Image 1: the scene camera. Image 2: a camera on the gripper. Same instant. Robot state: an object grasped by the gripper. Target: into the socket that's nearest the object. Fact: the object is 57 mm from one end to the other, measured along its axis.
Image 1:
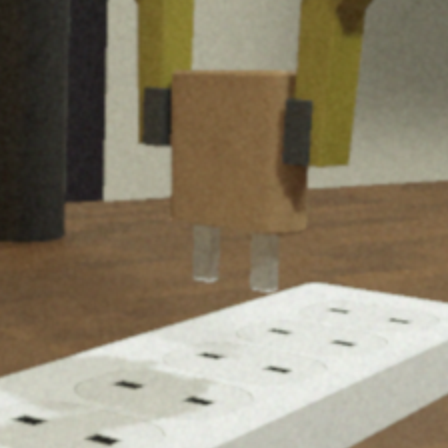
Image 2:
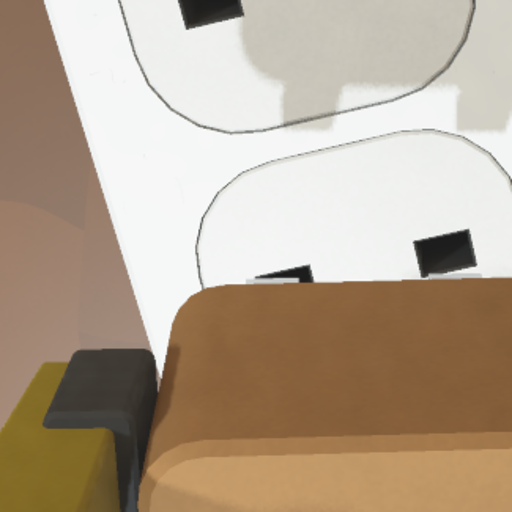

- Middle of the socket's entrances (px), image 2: x=365, y=271
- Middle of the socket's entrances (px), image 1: x=243, y=362
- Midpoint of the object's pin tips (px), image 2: x=363, y=290
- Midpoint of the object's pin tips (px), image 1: x=234, y=284
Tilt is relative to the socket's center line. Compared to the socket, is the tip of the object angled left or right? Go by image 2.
Left.
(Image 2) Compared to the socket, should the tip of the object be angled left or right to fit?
Right.
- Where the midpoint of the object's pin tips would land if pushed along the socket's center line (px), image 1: x=230, y=365
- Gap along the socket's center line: 0.023 m
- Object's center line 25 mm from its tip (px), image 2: x=371, y=371
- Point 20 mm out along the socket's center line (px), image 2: x=365, y=324
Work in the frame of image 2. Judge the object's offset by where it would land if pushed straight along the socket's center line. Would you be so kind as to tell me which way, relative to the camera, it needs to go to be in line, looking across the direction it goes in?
Away from the camera
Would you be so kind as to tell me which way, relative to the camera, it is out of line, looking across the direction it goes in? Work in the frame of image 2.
Toward the camera
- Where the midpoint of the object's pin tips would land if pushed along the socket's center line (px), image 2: x=364, y=231
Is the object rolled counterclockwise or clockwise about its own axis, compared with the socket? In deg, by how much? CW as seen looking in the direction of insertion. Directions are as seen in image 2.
12 degrees clockwise
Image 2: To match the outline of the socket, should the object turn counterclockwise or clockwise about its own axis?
Counterclockwise
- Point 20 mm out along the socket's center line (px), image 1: x=247, y=293
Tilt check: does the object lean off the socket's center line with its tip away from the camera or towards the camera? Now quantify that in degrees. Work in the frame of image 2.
1 degree towards
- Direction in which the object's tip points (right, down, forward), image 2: [-0.02, -0.40, 0.91]
